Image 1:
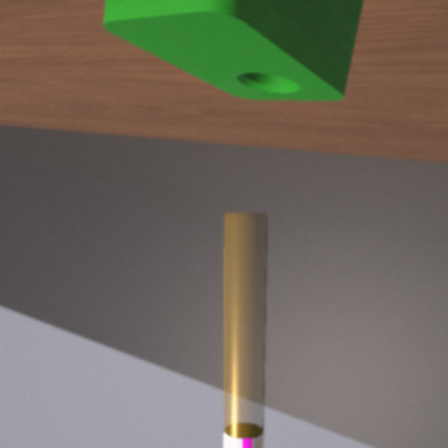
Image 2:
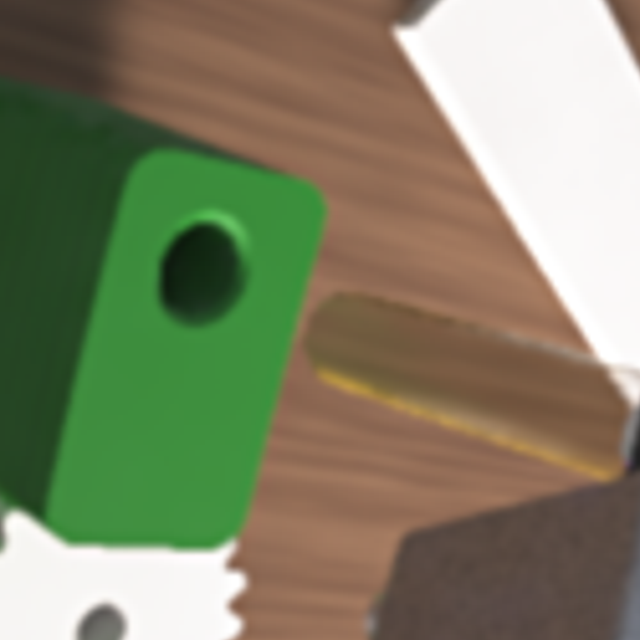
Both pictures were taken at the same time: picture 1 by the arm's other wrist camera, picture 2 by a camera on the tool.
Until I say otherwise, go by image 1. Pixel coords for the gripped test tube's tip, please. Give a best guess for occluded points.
(245, 212)
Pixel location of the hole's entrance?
(268, 83)
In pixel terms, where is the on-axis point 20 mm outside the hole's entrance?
(250, 189)
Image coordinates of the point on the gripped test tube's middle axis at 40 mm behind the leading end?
(244, 397)
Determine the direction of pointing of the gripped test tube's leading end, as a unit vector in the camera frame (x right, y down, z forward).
[0.00, -0.97, -0.24]
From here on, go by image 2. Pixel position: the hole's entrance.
(203, 270)
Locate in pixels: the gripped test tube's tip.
(340, 336)
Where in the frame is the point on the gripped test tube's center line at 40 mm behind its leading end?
(603, 417)
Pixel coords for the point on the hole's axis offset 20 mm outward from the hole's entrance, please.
(312, 322)
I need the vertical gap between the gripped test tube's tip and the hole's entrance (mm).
24.7 mm
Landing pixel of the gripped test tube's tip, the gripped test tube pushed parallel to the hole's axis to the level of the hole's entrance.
(204, 270)
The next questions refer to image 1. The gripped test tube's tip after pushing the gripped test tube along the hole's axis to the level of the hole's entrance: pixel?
(268, 83)
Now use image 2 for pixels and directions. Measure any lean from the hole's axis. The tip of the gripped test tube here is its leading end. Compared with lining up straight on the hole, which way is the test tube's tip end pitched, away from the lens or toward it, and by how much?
Away from the lens, 9°
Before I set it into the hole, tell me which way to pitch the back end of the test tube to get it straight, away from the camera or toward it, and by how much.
Away from the camera by 9°
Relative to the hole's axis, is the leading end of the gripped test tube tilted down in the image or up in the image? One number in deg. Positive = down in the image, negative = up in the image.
4
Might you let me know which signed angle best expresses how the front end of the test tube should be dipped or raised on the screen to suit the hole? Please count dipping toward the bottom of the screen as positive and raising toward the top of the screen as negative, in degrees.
-4°
